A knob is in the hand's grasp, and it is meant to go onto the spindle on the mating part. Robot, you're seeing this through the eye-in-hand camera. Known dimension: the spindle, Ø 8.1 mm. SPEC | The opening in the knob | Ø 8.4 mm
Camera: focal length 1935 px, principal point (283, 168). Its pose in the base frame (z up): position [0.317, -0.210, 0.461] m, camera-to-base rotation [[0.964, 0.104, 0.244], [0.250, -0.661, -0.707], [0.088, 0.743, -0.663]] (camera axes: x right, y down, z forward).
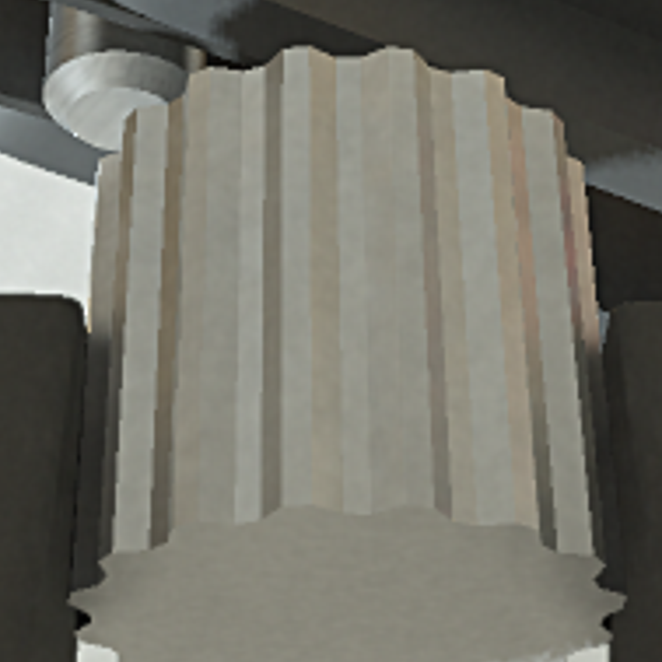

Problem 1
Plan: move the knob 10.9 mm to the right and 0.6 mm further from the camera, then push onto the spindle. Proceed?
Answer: No. That move goes the wrong way. Shift the knob 10.9 mm to the left and 0.6 mm further from the camera. Then guide it straight on.
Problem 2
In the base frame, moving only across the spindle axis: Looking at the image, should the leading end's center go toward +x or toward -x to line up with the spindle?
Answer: -x
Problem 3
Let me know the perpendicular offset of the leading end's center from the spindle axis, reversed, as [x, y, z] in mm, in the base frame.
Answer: [-10.4, -2.9, -1.0]
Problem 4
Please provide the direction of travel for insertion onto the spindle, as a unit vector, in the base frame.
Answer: [0.05, 0.15, -0.99]
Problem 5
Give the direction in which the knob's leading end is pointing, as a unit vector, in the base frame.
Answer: [0.05, 0.15, -0.99]
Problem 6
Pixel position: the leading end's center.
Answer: (339, 193)
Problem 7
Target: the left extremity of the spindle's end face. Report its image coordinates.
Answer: (66, 119)
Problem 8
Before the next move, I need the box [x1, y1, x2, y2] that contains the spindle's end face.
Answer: [66, 87, 176, 151]
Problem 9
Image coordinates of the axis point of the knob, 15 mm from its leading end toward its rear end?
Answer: (344, 474)
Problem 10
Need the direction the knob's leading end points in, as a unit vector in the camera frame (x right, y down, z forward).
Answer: [0.00, -0.83, 0.56]
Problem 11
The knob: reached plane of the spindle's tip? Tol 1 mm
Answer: No
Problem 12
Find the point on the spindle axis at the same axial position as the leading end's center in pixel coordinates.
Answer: (117, 195)
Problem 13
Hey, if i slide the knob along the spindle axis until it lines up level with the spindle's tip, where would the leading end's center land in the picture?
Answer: (337, 117)
